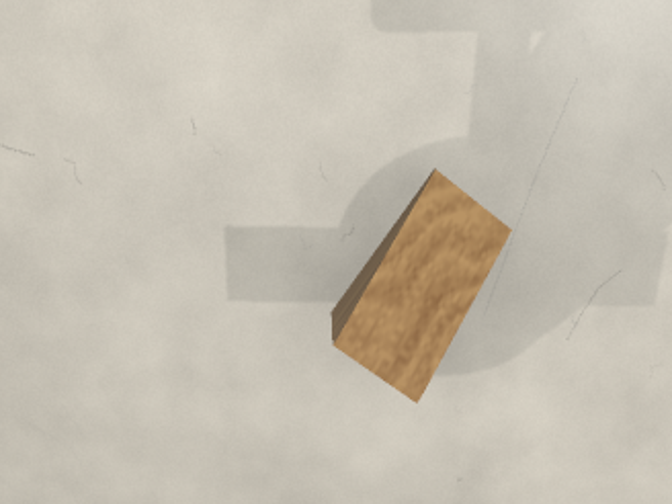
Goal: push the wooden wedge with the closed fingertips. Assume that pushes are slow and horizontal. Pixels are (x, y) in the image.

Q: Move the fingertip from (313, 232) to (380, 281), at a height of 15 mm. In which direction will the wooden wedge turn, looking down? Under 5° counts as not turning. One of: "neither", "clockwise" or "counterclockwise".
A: neither
